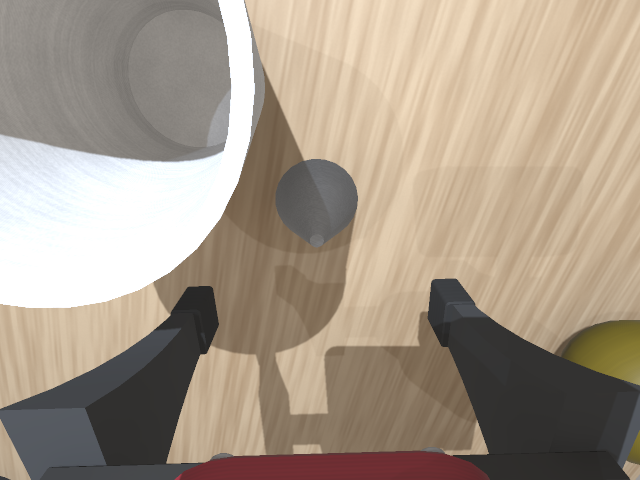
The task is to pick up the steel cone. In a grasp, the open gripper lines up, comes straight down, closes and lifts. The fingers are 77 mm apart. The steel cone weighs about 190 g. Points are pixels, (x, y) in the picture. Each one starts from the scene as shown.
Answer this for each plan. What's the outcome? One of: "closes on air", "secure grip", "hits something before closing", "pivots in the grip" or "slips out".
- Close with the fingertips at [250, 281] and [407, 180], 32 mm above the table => secure grip
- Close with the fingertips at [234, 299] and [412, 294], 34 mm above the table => closes on air
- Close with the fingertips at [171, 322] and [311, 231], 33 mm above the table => hits something before closing
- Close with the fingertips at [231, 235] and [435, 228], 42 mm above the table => hits something before closing
